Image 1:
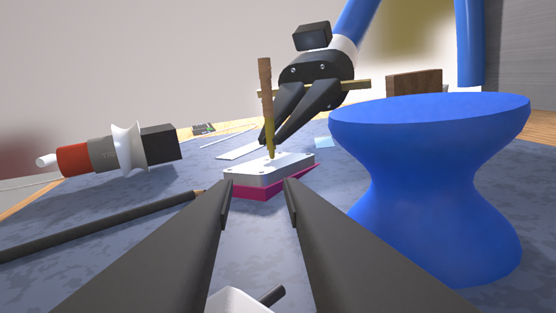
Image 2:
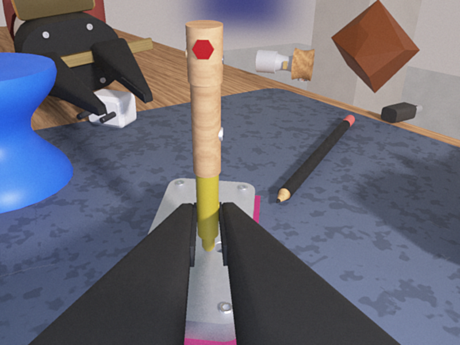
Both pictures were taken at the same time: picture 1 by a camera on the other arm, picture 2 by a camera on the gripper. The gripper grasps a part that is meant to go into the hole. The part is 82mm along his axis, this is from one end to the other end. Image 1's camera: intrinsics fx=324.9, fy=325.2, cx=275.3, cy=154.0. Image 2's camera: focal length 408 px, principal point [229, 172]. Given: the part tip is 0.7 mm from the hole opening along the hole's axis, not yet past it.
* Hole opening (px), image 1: [266, 159]
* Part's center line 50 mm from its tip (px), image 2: [206, 129]
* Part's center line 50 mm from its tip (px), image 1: [267, 98]
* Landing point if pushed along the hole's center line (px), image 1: [272, 159]
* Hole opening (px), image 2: [221, 247]
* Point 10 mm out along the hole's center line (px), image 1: [265, 148]
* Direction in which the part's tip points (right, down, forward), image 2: [-0.01, 0.84, 0.54]
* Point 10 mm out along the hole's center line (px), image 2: [221, 226]
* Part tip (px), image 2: [208, 248]
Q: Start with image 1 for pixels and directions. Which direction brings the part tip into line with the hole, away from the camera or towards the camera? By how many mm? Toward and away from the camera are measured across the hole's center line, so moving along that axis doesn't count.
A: Away, 1 mm
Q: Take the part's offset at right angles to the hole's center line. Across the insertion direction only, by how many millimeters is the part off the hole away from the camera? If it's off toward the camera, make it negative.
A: -1 mm
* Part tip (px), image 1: [272, 158]
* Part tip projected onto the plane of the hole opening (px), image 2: [208, 250]
